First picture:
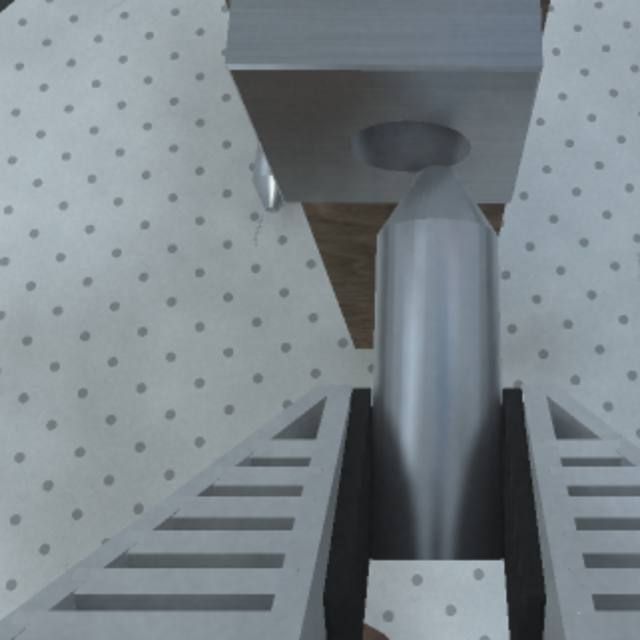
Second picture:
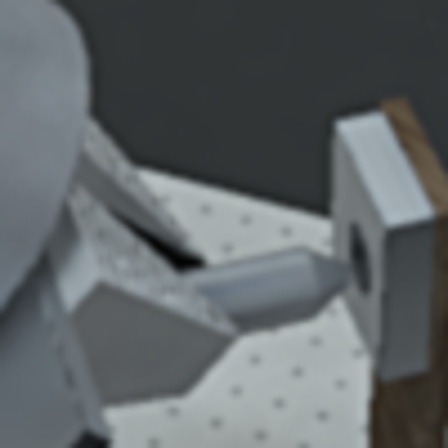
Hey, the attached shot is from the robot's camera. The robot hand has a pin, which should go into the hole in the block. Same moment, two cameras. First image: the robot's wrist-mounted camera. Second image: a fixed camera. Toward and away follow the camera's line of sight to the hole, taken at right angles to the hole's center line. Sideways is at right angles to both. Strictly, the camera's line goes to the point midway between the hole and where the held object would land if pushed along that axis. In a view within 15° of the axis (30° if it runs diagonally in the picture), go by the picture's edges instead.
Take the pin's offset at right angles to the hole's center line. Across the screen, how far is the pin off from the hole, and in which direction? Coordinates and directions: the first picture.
3 mm to the right

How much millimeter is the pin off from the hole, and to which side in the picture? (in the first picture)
3 mm to the right
